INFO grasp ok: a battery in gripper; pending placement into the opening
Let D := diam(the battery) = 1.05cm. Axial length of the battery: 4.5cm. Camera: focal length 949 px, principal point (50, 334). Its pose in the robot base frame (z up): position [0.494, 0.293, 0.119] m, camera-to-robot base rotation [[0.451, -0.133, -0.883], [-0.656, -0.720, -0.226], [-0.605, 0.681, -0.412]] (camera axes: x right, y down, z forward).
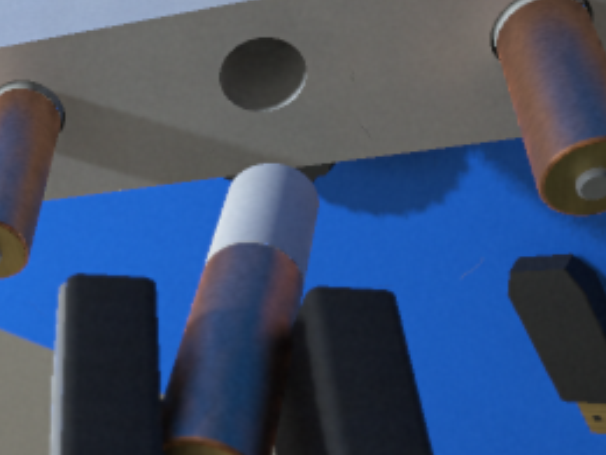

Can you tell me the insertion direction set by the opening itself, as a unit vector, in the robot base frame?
[-0.41, 0.29, -0.86]

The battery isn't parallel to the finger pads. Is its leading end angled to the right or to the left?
Right

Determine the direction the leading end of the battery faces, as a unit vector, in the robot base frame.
[-0.40, 0.10, -0.91]

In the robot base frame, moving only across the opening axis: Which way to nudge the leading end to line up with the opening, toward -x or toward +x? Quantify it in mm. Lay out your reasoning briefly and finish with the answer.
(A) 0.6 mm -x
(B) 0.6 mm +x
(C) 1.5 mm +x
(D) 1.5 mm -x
Move to the right ≈ -1.2 mm, along [0.64, -0.59, -0.50]
Move away from the viewer ≈ -0.2 mm, along [-0.65, -0.76, 0.06]
x: -1.2 × 0.64 + -0.2 × -0.65 = -0.6 mm
So: A

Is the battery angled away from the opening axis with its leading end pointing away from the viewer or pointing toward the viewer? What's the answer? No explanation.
Away

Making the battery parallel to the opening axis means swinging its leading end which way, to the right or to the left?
Left

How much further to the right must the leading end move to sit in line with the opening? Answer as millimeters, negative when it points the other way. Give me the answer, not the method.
-1.2

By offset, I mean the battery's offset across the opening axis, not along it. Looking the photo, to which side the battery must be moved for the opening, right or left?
Left

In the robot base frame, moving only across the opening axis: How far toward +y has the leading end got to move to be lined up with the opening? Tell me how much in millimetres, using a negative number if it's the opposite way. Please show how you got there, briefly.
Move to the right ≈ -1.2 mm, along [0.64, -0.59, -0.50]
Move away from the viewer ≈ -0.2 mm, along [-0.65, -0.76, 0.06]
y: -1.2 × -0.59 + -0.2 × -0.76 = 0.9 mm
So: 0.9

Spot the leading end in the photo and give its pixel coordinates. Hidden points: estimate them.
(272, 200)

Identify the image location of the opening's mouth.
(262, 75)

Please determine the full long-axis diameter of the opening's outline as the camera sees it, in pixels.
88 px

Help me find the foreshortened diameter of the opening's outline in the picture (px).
73 px

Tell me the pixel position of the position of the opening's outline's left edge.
(219, 78)

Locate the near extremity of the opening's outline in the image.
(262, 37)

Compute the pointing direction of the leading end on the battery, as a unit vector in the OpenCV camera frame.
[0.30, -0.64, 0.71]

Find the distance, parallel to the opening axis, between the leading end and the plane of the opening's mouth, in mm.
25.8 mm

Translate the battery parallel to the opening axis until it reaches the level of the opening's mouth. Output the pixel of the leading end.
(271, 76)

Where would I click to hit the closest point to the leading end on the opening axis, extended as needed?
(262, 199)
